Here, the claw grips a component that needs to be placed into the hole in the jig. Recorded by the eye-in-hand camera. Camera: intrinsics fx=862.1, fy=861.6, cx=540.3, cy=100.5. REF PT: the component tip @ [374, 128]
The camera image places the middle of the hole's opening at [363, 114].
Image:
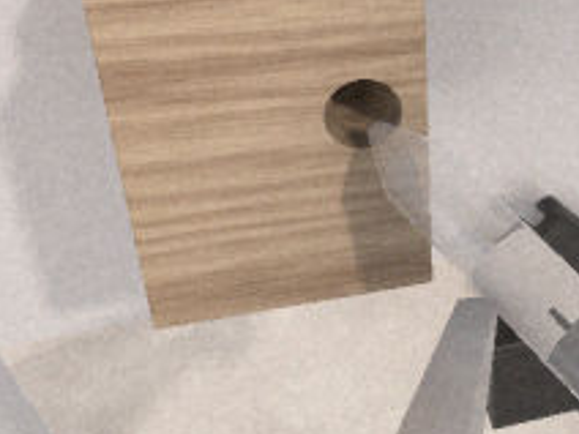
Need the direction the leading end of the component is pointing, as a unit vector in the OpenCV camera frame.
[-0.68, -0.60, 0.42]

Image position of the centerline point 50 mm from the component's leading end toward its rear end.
[537, 293]

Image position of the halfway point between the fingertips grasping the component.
[574, 309]

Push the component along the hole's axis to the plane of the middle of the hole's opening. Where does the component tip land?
[373, 123]

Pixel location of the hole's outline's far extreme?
[373, 146]

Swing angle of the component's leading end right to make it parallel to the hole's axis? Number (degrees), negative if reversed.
23

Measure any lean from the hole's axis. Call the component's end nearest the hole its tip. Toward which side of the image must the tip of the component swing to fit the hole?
Right

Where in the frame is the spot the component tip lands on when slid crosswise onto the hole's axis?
[364, 119]

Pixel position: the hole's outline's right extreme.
[401, 103]

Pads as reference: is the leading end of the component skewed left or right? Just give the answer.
Left

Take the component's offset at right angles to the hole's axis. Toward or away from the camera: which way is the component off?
Away from the camera

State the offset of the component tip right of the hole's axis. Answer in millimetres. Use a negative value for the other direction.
1.4

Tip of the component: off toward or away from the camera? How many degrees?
Toward, 26°

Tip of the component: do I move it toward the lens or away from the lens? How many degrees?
Away from the lens, 26°
